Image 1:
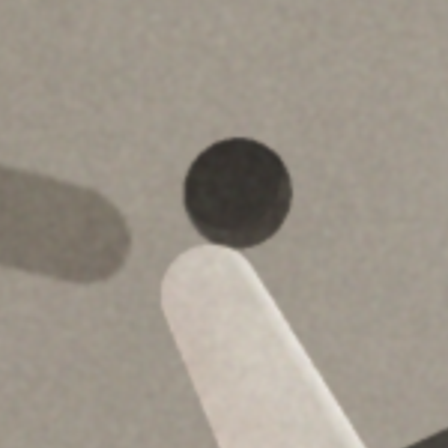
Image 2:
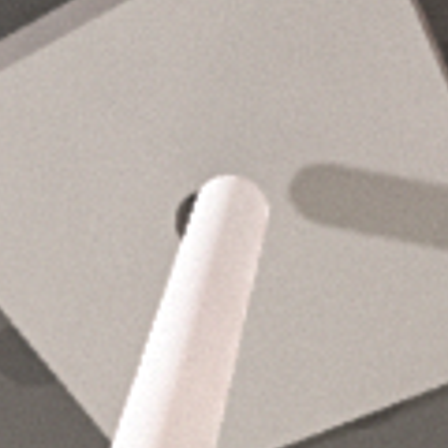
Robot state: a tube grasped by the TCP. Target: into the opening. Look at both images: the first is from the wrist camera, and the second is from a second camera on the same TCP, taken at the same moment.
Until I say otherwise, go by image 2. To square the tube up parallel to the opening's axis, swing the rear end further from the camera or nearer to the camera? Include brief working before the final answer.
Tip at [232, 209]
50 mm back along its center line: [190, 357]
If it were straight, that would be at [224, 381]
The difference has a component of 20.0 px nearer to the camera
At about 5.21 px/mm, that's 20.0 / 5.21 = 3.8 mm
Its rear end leans asin(3.8 / 50) = 4° that way, so its tip points further from the camera
Final answer: Further

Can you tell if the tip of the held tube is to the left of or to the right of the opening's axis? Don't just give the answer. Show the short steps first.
Tip at [232, 209], opening at [213, 223]
Gap along the axis ≈ 13.7 mm
Pushed straight in, it lands at [234, 172]
Its miss has a component of 17.9 px to the right
Scale that way ≈ 5.12 px/mm
Offset = 17.9 / 5.12 = 3.5 mm
Final answer: Right

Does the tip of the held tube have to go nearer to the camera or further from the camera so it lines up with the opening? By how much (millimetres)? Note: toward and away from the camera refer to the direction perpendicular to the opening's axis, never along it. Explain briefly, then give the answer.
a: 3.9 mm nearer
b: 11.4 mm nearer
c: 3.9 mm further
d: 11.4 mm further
Tip at [232, 209], opening at [213, 223]
Gap along the axis ≈ 13.7 mm
Pushed straight in, it lands at [234, 172]
Its miss has a component of 52.2 px nearer to the camera
Scale that way ≈ 4.56 px/mm
Offset = 52.2 / 4.56 = 11.4 mm
Final answer: d

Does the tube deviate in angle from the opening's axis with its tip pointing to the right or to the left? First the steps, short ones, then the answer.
Tip at [232, 209]
50 mm back along its center line: [190, 357]
If it were straight, that would be at [224, 381]
The difference has a component of 35.2 px to the left
At about 6.62 px/mm, that's 35.2 / 6.62 = 5.3 mm
Its rear end leans asin(5.3 / 50) = 6° that way, so its tip points to the right
Final answer: Right
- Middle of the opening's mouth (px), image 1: [237, 194]
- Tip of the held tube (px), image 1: [209, 293]
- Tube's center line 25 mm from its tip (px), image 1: [241, 355]
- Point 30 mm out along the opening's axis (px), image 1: [255, 231]
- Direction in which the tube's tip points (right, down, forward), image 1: [-0.15, -0.46, 0.88]
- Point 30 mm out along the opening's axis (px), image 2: [207, 311]
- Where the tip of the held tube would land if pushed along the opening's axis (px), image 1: [203, 272]
